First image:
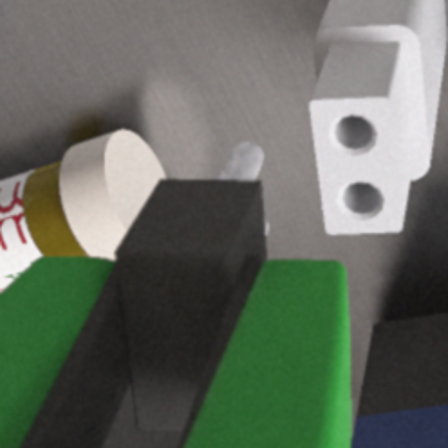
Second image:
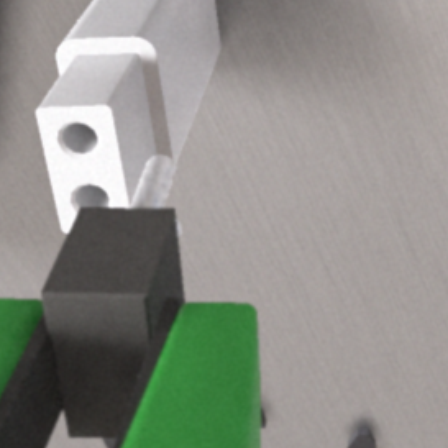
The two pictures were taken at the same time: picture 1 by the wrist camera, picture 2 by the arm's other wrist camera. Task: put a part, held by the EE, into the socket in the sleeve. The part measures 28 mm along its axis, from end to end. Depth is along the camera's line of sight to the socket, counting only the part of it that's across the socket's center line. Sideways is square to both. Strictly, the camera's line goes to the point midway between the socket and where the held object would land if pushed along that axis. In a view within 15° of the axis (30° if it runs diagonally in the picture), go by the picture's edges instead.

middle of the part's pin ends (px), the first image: [251, 191]
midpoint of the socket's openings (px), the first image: [356, 167]
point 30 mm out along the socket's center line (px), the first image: [313, 339]
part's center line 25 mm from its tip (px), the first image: [188, 327]
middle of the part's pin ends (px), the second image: [164, 198]
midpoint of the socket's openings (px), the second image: [85, 171]
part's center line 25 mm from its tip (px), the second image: [112, 351]
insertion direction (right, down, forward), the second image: [0.00, -0.47, 0.88]
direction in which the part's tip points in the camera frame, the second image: [0.00, -0.51, 0.86]
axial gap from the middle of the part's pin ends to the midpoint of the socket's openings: 0.0054 m
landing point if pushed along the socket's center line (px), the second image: [174, 173]
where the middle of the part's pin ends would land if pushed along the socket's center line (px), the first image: [261, 165]
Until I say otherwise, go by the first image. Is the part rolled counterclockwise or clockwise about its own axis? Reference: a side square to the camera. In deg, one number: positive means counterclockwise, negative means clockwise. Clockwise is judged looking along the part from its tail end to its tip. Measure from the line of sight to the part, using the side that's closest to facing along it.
25
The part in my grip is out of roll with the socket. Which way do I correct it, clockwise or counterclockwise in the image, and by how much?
Counterclockwise, by 3°.
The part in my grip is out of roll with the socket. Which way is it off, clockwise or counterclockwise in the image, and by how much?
Clockwise, by 3°.
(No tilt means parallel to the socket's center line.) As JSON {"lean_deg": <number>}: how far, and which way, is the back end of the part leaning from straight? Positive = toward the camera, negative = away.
{"lean_deg": 3}
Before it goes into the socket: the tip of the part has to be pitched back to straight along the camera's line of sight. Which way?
Toward the lens
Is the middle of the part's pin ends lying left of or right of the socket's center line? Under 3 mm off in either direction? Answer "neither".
left
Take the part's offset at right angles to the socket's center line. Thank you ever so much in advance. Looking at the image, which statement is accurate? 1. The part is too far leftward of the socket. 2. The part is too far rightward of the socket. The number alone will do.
1
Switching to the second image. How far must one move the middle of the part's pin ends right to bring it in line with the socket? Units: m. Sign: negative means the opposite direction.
-0.0091
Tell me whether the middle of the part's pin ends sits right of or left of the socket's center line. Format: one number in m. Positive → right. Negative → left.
0.0091
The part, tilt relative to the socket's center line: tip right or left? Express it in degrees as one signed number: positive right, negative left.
-1
